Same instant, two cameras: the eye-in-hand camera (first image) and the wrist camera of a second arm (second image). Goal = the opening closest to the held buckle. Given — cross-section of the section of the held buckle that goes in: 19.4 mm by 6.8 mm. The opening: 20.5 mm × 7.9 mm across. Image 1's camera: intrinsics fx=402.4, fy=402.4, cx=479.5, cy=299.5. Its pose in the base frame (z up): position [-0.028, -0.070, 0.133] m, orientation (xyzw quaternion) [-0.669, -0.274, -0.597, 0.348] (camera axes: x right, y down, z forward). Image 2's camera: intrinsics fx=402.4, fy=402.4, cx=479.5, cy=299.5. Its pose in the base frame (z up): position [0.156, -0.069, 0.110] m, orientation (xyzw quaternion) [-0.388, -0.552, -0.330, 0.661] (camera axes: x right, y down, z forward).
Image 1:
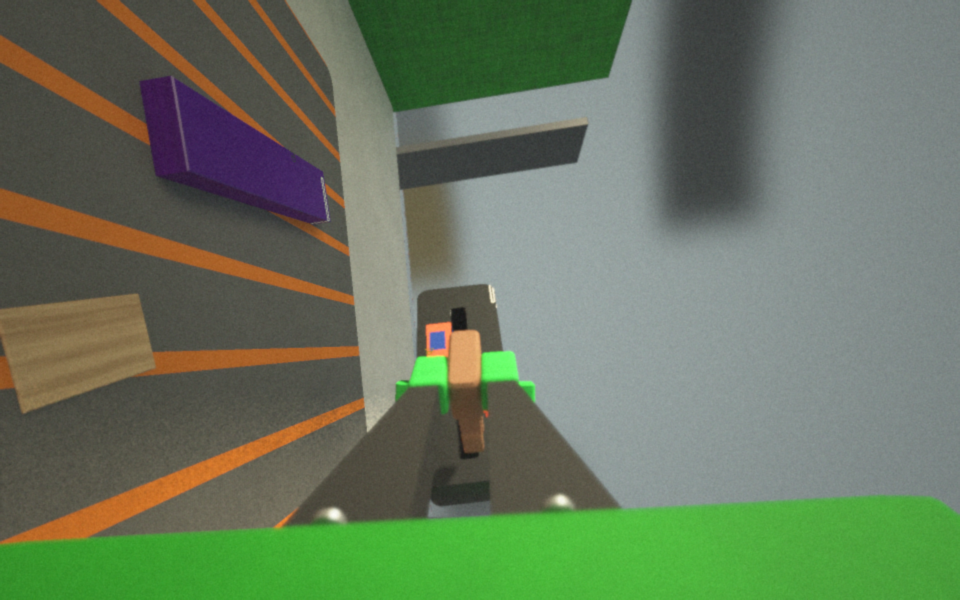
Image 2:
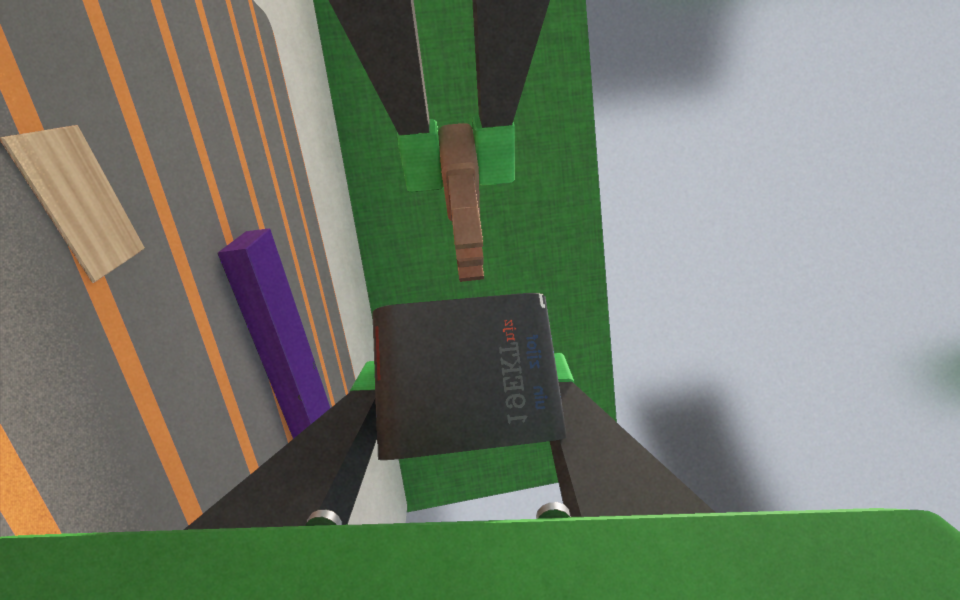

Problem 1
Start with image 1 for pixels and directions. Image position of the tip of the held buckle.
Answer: [474, 430]

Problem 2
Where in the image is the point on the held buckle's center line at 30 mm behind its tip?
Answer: [466, 375]

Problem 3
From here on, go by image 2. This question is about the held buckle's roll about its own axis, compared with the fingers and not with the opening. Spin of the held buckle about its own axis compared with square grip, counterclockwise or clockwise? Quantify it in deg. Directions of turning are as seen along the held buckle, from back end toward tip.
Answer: 0.0 degrees

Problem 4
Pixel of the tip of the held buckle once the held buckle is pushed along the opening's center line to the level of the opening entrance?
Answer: [475, 312]

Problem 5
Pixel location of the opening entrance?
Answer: [462, 317]

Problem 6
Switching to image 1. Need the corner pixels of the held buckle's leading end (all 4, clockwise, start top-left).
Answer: [465, 410], [482, 409], [484, 451], [464, 452]

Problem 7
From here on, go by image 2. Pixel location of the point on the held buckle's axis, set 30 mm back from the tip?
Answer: [460, 177]

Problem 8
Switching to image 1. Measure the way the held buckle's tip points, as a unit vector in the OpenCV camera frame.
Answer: [0.07, 0.78, 0.62]

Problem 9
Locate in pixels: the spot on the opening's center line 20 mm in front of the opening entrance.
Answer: [462, 411]

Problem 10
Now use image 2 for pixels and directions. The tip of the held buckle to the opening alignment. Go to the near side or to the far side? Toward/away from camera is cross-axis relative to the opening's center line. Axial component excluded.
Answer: far side

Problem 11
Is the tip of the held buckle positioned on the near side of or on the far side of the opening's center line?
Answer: near side

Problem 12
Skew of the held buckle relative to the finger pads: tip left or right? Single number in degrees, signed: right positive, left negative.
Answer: 0.2

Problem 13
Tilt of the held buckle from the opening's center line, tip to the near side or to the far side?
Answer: near side

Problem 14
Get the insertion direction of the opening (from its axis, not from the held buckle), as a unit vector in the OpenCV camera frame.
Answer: [0.11, 0.96, -0.26]

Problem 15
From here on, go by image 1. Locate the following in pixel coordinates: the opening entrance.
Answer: [467, 432]

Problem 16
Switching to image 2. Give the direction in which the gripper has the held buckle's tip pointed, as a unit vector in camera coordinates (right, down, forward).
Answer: [0.11, 0.88, -0.46]

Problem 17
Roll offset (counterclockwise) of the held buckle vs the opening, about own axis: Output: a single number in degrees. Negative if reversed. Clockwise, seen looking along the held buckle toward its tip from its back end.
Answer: -3.3

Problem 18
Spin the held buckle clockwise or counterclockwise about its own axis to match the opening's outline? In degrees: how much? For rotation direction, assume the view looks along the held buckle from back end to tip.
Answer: counterclockwise, 3.3 degrees

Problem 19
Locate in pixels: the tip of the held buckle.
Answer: [470, 263]

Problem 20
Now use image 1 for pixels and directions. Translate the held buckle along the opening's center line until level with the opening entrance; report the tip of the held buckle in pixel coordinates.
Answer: [476, 442]

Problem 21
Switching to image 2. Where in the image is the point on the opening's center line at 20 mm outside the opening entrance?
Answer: [455, 246]

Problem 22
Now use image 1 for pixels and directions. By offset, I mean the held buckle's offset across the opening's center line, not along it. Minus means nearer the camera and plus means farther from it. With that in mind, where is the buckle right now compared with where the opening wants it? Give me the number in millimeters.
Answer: -4.8 mm

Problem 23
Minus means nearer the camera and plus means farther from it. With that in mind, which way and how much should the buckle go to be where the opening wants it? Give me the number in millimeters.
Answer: +4.8 mm
